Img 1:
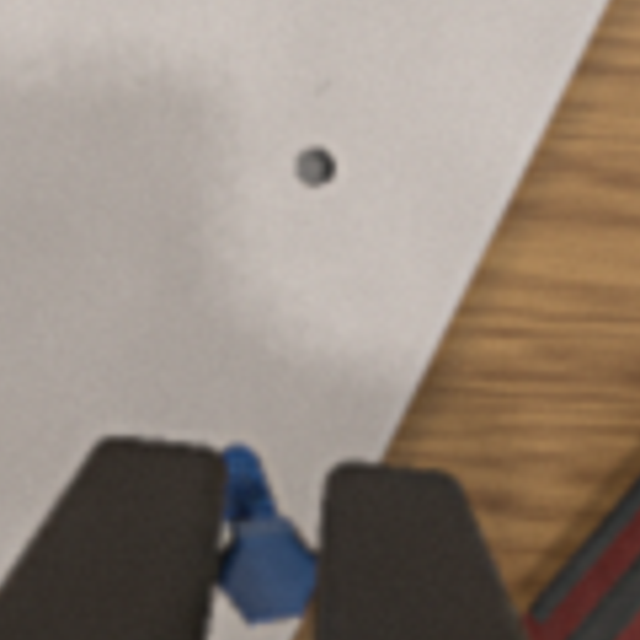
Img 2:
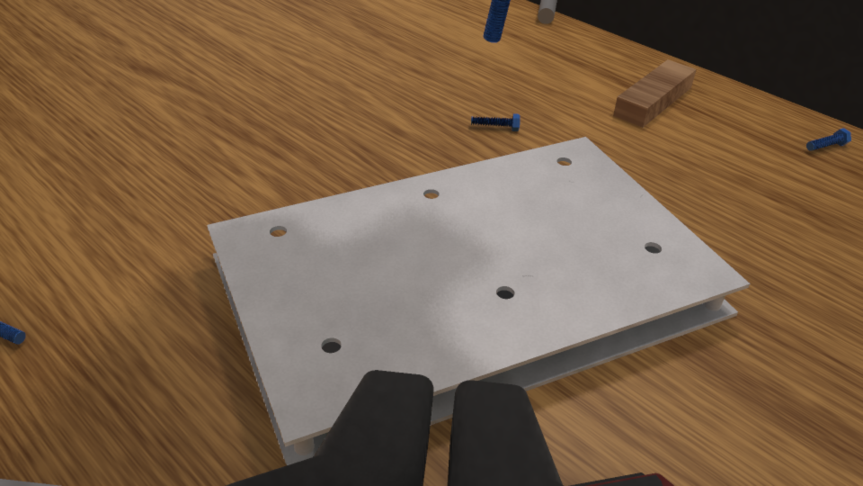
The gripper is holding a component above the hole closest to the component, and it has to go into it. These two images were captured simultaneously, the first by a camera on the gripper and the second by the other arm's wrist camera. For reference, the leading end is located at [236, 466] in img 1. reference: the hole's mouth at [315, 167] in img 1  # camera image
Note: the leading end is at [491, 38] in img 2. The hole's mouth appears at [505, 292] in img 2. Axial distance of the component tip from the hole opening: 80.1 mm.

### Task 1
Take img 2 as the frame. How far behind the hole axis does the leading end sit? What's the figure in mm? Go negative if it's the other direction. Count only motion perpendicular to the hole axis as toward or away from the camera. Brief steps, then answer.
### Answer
Leading end at [491, 38], hole at [505, 292]
Gap along the axis ≈ 80.1 mm
Pushed straight in, it lands at [468, 301]
Its miss has a component of 13.6 px toward the viewer
Scale that way ≈ 2.41 px/mm
Offset = 13.6 / 2.41 = 5.6 mm
Answer: -5.6
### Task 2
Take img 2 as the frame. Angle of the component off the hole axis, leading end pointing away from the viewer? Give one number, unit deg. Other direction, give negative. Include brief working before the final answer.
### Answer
If it were straight, the component would be seen about 66° from end-on
It's seen about 60° from end-on
Its tail end leans 66 - 60 = 6° toward the viewer, so its leading end points away from the viewer
Answer: 6
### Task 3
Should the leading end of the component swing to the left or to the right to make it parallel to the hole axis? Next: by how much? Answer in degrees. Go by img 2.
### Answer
Right, 8 degrees
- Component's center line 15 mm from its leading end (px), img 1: [261, 548]
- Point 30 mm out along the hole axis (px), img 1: [313, 212]
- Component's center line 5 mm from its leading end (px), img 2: [496, 17]
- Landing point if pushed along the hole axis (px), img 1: [273, 244]
